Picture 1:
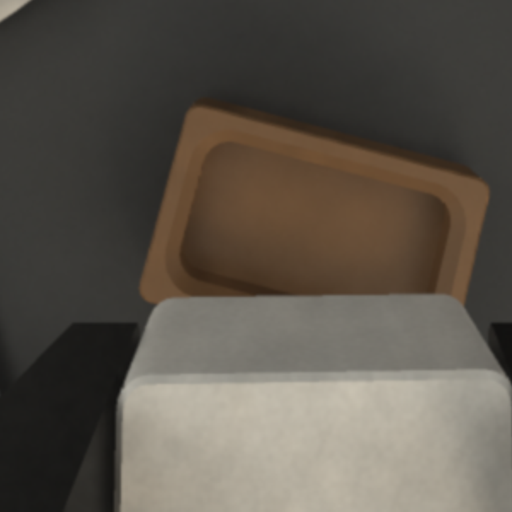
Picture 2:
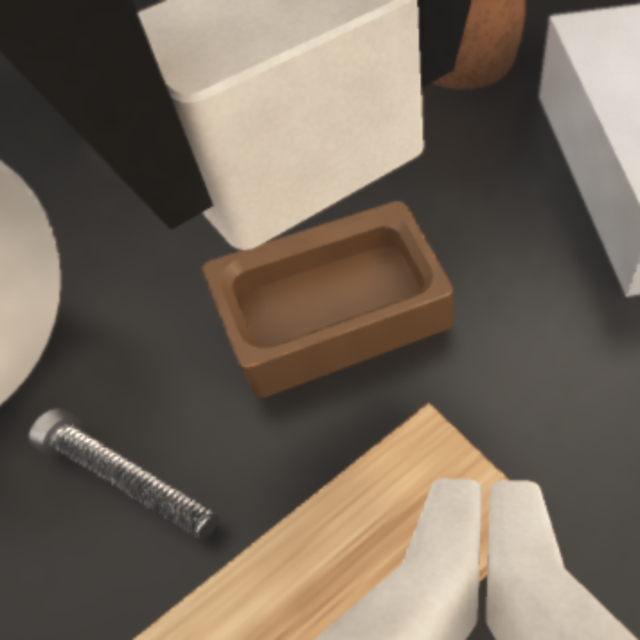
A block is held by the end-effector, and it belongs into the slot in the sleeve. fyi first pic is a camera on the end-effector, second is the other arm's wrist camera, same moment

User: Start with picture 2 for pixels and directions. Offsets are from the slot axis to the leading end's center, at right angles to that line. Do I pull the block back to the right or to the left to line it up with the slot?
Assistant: left
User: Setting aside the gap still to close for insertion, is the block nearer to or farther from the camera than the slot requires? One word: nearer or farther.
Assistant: nearer
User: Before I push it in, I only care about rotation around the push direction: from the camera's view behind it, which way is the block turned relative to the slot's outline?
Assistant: Counterclockwise
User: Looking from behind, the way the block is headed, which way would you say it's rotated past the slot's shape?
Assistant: Counterclockwise.
